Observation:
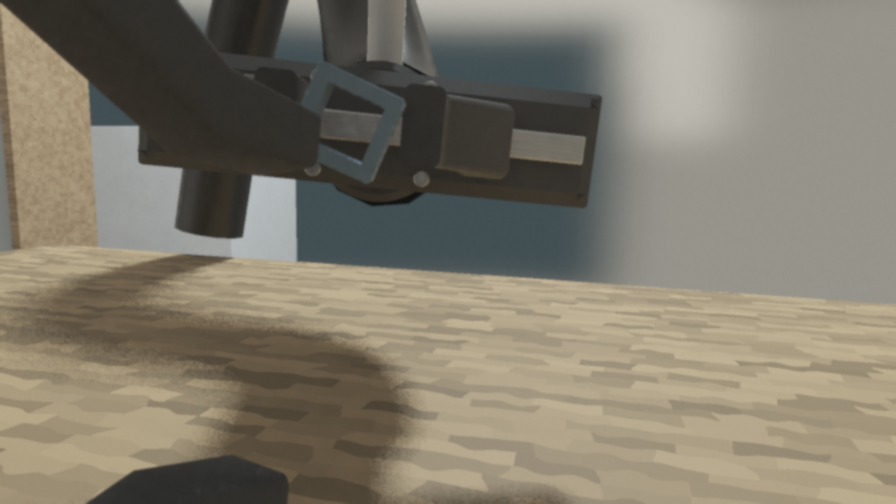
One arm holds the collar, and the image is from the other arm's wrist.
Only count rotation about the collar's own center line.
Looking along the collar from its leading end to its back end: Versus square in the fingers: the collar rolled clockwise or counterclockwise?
clockwise
